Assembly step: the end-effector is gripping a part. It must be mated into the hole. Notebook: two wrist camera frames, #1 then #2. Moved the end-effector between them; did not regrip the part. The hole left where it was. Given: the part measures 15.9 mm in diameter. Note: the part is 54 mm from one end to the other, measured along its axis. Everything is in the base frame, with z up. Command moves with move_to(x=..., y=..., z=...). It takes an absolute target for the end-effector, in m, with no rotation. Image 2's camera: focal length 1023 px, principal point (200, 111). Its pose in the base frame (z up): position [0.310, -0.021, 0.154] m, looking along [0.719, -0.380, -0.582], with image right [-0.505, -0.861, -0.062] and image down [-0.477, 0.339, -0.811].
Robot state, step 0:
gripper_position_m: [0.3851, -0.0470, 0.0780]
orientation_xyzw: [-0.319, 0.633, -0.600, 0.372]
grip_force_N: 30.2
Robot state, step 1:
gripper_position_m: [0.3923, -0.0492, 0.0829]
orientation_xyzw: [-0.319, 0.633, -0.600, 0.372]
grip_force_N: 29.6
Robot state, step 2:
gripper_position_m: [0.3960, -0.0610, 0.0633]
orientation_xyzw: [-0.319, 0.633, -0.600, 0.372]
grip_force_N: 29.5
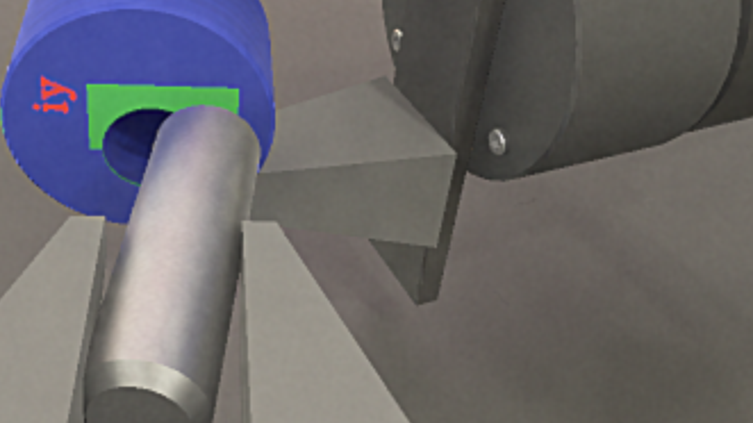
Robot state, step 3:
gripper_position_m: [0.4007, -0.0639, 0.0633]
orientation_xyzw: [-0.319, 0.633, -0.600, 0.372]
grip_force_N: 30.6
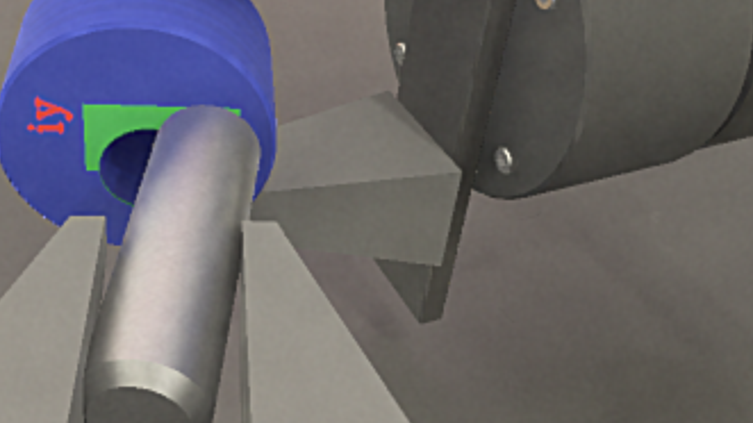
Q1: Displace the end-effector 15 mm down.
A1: move_to(x=0.4007, y=-0.0639, z=0.0483)
